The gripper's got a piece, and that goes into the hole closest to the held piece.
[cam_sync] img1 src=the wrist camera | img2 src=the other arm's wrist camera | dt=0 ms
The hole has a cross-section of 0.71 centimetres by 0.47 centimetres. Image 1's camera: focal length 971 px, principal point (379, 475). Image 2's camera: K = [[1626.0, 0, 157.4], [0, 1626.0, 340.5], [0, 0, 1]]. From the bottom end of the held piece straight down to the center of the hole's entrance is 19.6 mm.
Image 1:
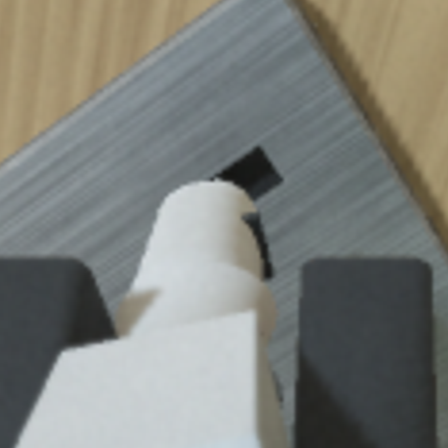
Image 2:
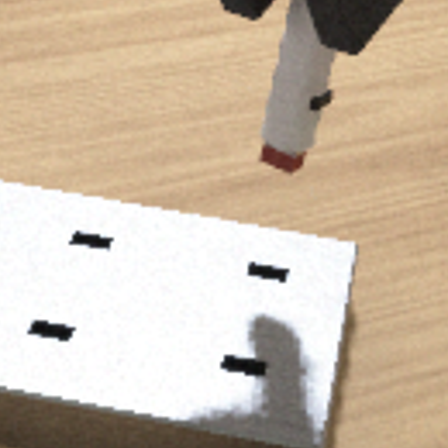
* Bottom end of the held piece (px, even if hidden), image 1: (212, 217)
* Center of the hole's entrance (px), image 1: (246, 181)
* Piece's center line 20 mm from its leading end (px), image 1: (202, 281)
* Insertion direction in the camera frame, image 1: [-0.07, -0.52, 0.85]
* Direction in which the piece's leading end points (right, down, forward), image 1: [-0.11, -0.47, 0.88]
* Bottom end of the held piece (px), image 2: (280, 164)
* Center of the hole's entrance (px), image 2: (267, 272)
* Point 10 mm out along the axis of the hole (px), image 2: (275, 222)
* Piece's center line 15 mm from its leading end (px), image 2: (300, 82)
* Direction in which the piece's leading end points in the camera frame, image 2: [-0.17, 0.82, 0.54]
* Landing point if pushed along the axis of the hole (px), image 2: (265, 263)
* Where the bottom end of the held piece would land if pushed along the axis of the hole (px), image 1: (226, 164)

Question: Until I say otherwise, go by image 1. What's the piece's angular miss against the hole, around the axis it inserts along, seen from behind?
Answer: 22 degrees clockwise

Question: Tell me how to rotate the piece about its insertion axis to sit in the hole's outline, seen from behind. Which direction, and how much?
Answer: Counterclockwise, 22 degrees

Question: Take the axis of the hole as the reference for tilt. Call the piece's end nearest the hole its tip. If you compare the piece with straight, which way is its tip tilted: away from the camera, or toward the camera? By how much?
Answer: Away from the camera, 4 degrees

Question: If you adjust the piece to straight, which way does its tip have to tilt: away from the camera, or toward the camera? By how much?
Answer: Toward the camera, 4 degrees

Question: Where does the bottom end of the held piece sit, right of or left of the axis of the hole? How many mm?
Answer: 2.5 mm left

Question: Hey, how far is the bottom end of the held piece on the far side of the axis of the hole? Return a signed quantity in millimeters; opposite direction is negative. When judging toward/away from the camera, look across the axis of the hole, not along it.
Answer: -1.2

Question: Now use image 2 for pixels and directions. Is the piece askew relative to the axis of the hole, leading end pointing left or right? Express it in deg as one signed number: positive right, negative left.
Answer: -4
